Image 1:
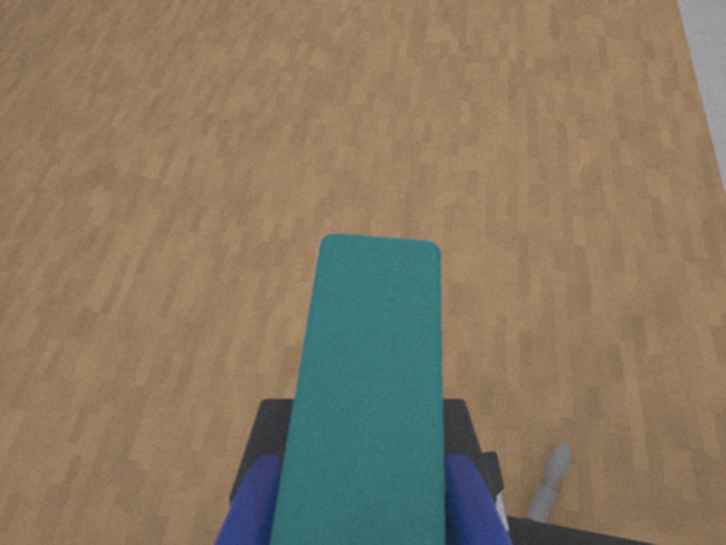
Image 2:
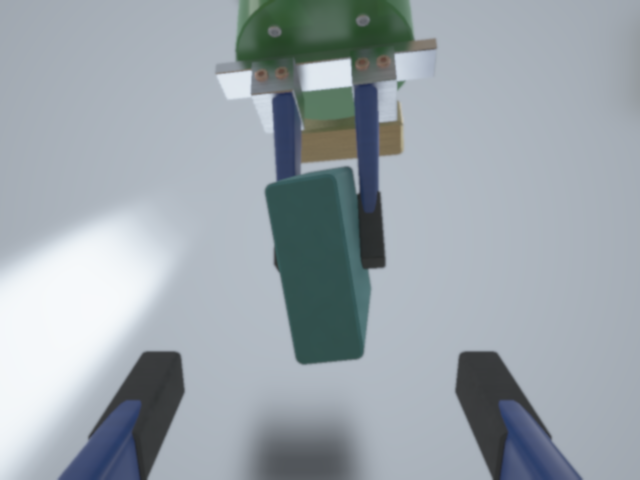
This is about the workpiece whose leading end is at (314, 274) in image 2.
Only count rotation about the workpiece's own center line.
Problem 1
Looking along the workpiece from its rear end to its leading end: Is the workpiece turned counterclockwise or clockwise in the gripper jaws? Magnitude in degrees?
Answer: clockwise, 4.4 deg
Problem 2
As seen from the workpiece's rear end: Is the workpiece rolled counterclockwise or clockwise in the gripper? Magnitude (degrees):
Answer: clockwise, 4.4 deg
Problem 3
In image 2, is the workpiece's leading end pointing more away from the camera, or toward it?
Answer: toward
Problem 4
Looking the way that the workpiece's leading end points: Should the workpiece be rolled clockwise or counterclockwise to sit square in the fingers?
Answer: counterclockwise
